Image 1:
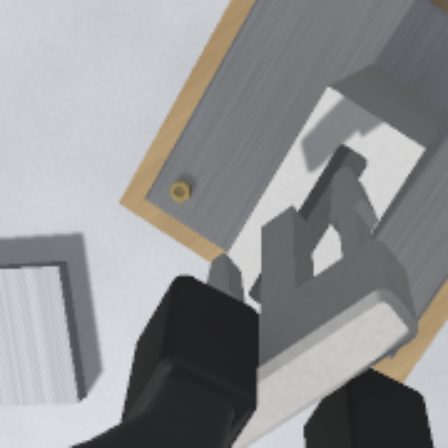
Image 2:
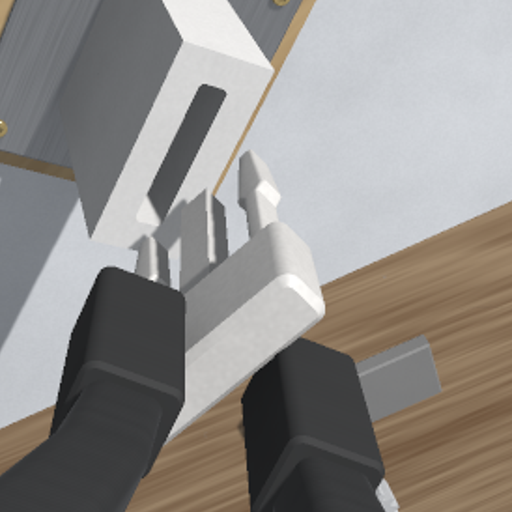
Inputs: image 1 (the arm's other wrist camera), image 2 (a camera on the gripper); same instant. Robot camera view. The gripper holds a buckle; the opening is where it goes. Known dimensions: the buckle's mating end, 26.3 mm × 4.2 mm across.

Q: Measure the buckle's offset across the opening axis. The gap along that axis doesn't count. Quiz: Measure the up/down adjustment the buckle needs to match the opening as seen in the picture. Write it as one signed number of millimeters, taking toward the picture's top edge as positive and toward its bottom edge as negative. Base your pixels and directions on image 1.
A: -2.6 mm
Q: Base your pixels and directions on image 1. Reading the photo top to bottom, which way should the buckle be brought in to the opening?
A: Toward the bottom
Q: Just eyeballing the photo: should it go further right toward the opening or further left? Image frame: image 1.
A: It should go further right.
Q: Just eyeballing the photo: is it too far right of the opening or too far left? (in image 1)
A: It's too far left.
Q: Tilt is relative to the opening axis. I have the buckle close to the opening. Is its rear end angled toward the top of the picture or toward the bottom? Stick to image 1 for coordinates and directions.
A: Bottom
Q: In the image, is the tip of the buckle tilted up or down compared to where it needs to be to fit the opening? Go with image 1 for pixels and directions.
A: up
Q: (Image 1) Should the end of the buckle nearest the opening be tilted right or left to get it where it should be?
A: right
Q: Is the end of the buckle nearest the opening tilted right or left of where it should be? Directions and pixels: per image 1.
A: left
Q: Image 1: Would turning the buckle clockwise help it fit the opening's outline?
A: No.
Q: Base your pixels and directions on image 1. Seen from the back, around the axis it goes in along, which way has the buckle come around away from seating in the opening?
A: Clockwise
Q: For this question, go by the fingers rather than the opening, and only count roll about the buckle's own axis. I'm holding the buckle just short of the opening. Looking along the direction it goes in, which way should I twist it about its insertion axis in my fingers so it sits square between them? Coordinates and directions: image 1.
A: Counterclockwise
